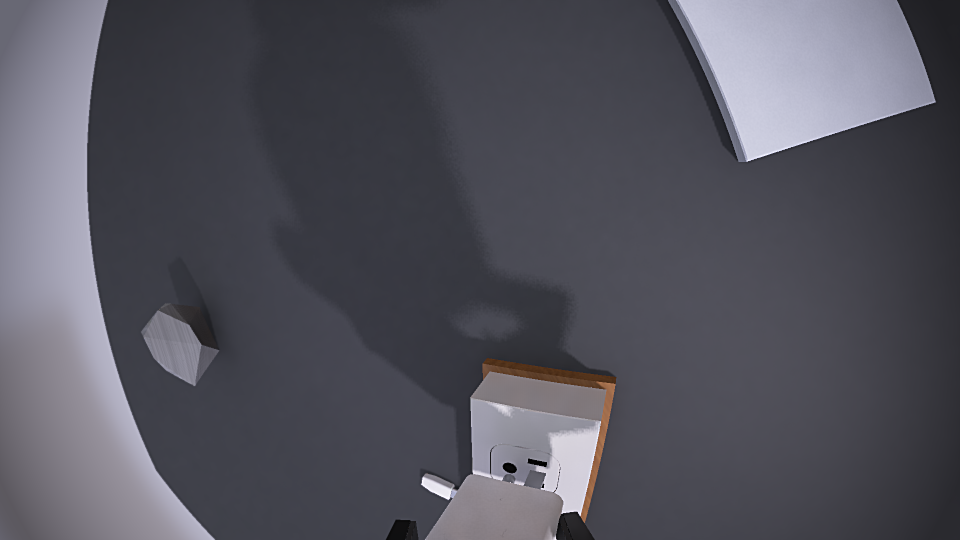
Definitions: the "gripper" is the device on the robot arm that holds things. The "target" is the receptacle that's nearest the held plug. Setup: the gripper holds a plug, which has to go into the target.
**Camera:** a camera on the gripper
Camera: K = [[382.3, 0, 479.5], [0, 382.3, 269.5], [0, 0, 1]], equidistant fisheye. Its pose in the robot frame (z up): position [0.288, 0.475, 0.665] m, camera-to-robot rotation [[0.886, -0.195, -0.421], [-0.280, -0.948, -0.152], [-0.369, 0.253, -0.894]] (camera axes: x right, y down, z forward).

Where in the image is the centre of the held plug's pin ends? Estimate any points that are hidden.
[524, 480]

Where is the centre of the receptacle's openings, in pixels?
[523, 471]

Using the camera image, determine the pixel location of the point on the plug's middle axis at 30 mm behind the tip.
[498, 536]

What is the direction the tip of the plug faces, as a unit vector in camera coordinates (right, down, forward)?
[0.37, -0.22, 0.90]

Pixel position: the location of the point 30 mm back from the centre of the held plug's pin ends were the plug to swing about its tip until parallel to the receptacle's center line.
[498, 537]

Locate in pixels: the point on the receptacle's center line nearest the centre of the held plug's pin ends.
[521, 477]

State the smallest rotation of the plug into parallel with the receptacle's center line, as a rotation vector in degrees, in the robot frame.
[2, -1, 0]

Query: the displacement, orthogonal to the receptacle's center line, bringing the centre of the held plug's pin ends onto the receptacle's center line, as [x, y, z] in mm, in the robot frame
[-0.8, 2.1, 0.0]

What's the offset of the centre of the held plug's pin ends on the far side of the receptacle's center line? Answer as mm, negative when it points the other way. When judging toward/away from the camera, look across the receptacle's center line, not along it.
1.4

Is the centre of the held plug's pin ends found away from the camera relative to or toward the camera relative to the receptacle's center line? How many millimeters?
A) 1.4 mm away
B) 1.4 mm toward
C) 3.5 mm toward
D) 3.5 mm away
A

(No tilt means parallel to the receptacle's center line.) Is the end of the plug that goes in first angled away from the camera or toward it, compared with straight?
away

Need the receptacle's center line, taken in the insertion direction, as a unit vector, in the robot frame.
[0.00, 0.00, -1.00]
